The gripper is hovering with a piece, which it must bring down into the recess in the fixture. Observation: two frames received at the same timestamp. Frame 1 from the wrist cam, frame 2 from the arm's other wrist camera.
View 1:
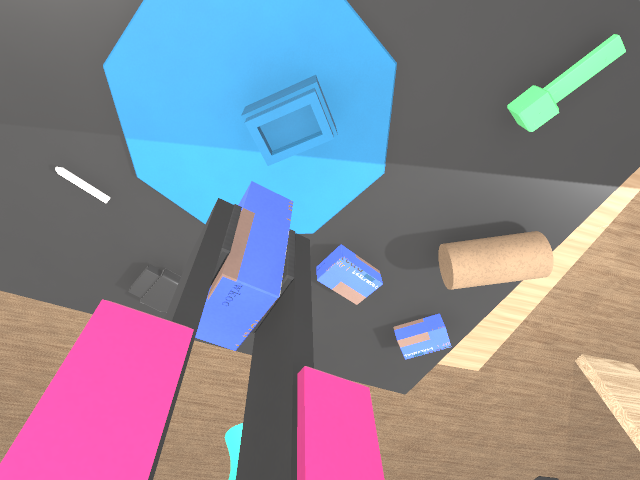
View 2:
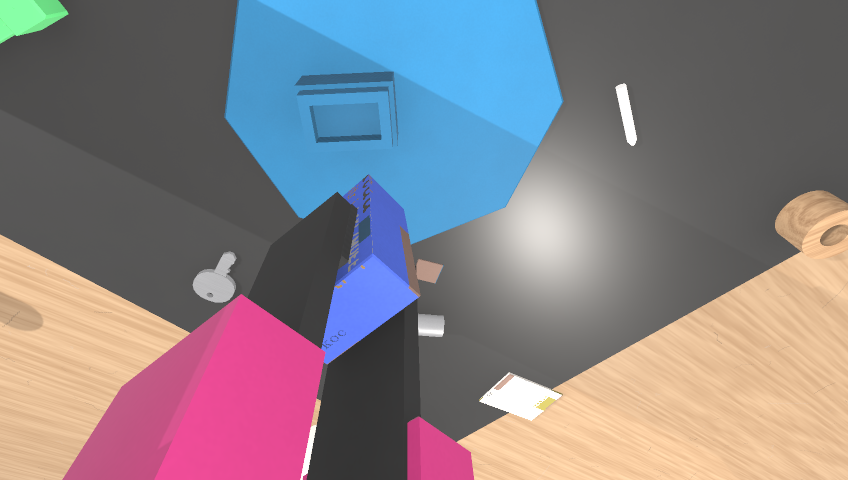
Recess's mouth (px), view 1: (290, 130)
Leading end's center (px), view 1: (255, 219)
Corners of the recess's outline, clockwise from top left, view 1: (256, 127), (310, 104), (322, 134), (271, 155)
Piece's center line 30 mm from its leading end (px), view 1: (237, 288)
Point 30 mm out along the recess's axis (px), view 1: (288, 154)
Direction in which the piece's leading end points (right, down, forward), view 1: [0.03, -0.64, 0.77]
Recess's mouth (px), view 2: (346, 123)
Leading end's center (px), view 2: (351, 221)
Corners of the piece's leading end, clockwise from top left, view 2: (298, 233), (368, 173), (403, 208), (335, 264)
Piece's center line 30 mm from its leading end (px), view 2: (348, 285)
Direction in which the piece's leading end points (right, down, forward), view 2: [-0.13, -0.51, 0.85]
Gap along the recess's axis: 77.9 mm
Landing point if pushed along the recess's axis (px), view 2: (370, 124)
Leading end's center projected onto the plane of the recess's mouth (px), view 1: (271, 136)

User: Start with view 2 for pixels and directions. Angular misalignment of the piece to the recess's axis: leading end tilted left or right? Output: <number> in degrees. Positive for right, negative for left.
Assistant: -4

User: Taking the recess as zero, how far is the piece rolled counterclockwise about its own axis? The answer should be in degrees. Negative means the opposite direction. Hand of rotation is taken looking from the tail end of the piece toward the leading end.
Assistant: 37

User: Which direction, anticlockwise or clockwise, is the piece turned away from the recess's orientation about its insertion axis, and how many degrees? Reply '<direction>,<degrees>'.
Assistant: anticlockwise,37

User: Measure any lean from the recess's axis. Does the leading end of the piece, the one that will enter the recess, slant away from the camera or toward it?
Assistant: away

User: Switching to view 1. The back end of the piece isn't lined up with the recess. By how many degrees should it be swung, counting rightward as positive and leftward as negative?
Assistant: +3°

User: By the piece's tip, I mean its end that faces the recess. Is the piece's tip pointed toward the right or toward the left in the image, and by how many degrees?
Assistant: Toward the right, 3°

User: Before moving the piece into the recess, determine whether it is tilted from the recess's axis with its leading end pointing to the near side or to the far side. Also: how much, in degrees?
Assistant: Near side, 6°

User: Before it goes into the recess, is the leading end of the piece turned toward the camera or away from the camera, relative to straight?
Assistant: toward
